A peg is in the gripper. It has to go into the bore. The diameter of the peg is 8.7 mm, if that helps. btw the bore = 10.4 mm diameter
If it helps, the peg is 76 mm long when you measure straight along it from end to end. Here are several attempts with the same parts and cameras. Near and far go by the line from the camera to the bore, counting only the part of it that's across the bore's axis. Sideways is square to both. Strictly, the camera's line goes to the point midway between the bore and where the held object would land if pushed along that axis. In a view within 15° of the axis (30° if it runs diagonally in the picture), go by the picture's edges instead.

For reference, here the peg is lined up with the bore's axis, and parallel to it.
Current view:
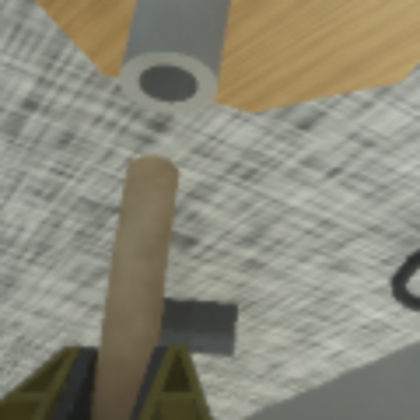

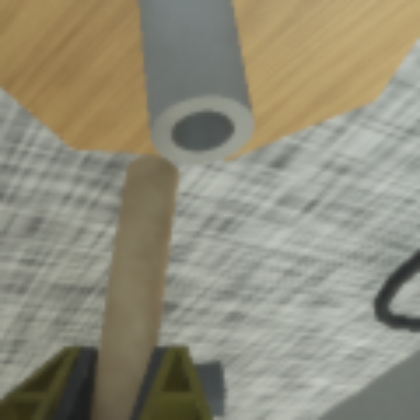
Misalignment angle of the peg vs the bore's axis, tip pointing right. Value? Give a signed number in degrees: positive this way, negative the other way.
13
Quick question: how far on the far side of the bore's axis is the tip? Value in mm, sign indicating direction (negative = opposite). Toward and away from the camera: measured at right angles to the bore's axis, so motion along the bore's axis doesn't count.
2
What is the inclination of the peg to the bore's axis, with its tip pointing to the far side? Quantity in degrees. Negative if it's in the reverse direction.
-3
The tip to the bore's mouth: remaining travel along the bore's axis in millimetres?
4 mm

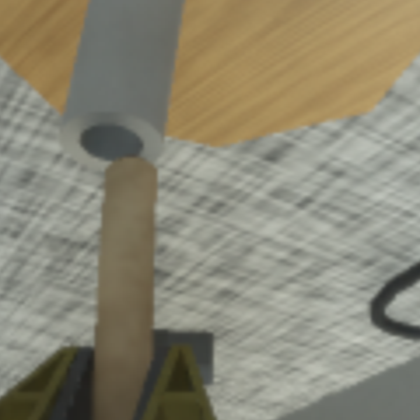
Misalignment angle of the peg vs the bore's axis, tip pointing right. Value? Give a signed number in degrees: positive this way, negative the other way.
-4
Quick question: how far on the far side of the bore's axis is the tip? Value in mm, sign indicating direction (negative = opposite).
3
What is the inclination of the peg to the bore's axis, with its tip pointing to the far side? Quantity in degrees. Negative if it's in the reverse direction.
1
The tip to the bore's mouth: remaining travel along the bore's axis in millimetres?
2 mm

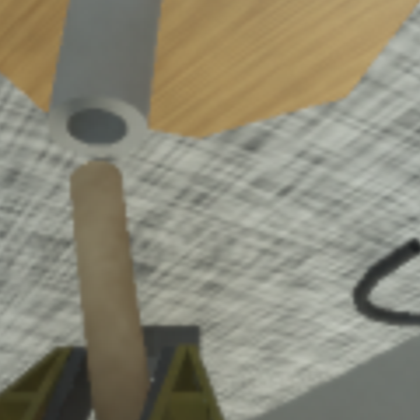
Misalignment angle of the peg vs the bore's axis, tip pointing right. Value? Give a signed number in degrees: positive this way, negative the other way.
-10
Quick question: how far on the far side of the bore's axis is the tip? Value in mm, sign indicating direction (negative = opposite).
2
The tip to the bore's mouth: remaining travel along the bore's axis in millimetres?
8 mm

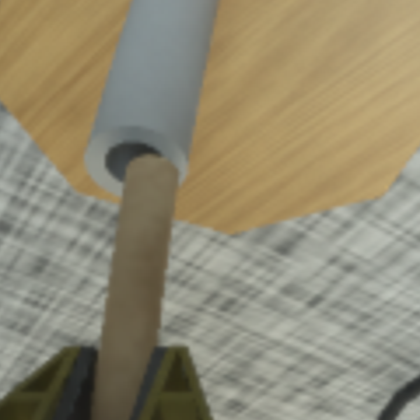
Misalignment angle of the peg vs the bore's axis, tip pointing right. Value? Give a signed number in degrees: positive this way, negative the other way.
-2
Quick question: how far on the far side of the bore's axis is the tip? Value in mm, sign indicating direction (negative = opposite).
-2
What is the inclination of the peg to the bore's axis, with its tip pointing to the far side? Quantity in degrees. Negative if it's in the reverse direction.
-11
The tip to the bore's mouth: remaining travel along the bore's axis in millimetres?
1 mm

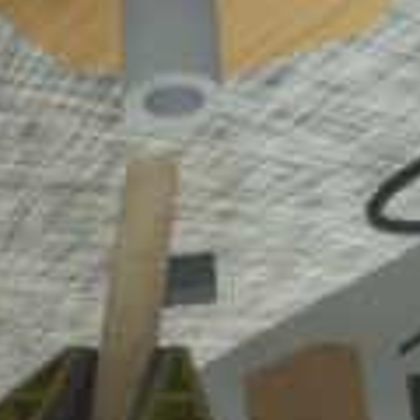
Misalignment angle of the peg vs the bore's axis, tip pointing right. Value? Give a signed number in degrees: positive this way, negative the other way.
10
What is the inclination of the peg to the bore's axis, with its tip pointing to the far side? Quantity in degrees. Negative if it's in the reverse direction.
6
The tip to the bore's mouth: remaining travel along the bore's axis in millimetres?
11 mm

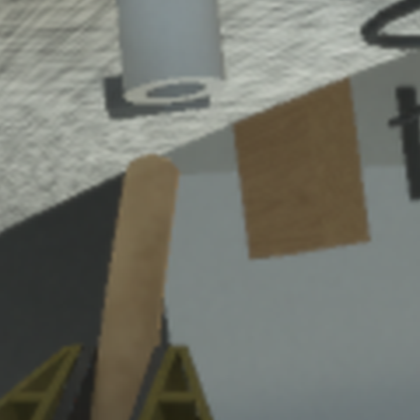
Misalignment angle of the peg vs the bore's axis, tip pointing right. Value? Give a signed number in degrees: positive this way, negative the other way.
13
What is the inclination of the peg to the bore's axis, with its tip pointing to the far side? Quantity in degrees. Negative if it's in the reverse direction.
25
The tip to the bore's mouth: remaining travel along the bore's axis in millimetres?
12 mm

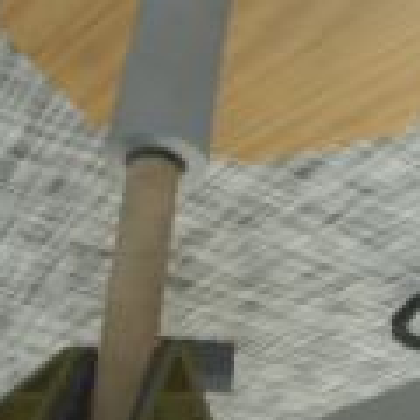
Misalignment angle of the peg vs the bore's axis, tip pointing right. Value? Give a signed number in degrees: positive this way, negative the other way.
0
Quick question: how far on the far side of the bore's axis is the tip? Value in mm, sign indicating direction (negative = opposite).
0
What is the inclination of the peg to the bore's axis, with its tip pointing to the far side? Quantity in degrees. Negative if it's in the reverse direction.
0
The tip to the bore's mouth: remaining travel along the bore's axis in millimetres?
0 mm
